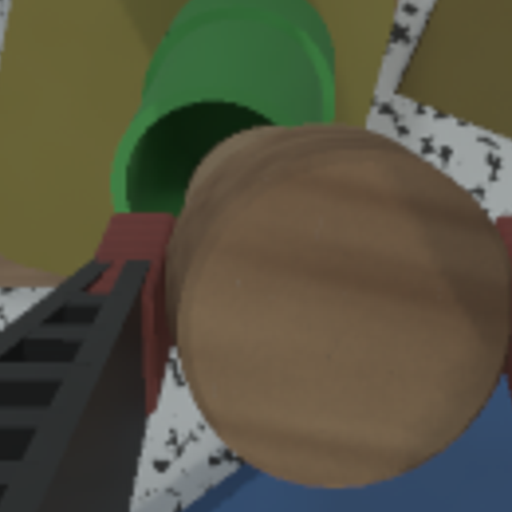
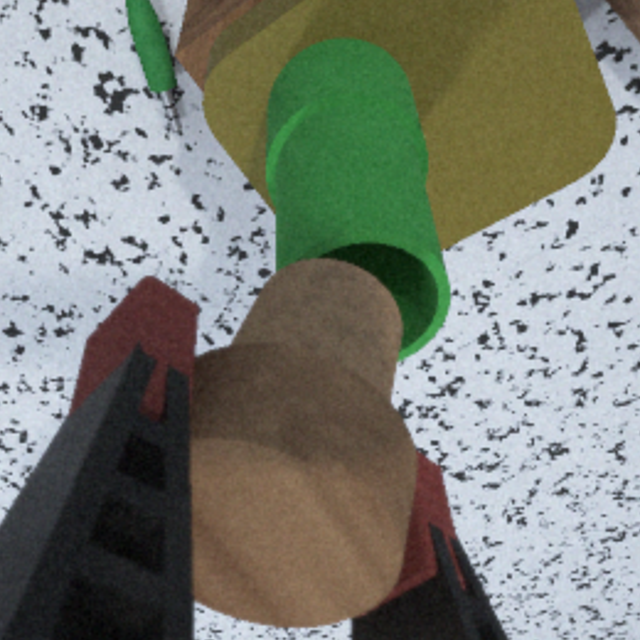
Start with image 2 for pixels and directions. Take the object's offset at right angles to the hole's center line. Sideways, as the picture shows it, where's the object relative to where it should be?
Too far left

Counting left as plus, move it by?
-5.5 mm

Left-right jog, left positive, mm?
-5.5 mm

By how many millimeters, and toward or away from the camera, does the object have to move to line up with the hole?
5.7 mm away from the camera.

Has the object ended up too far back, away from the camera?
No

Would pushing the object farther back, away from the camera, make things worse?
No

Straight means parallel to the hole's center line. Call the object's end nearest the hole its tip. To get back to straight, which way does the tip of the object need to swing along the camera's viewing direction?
Toward the camera

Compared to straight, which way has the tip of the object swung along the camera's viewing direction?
Away from the camera

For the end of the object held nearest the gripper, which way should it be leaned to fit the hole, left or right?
right

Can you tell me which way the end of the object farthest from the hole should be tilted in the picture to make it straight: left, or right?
Right
